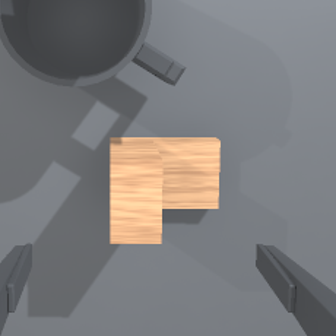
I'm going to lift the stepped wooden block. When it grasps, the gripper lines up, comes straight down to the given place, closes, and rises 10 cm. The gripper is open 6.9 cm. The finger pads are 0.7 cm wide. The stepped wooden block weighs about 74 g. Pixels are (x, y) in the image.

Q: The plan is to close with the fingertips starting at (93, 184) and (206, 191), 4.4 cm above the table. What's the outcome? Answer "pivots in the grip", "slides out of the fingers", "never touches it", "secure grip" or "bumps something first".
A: secure grip
